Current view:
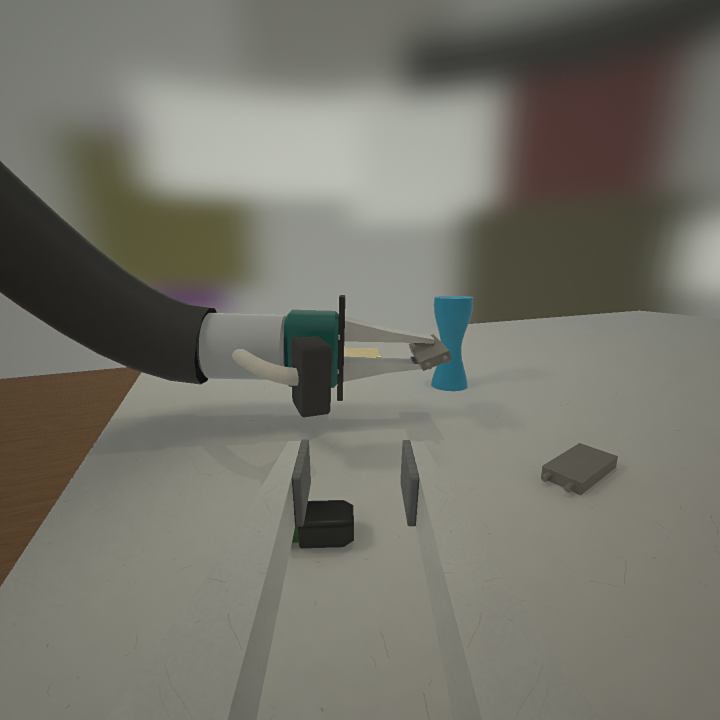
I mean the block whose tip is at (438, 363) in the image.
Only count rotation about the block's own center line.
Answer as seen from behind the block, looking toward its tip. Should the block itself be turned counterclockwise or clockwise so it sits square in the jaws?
counterclockwise
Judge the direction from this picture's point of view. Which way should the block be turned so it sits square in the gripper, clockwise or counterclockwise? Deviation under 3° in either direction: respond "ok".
clockwise
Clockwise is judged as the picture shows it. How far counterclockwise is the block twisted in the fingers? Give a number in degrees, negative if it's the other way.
24
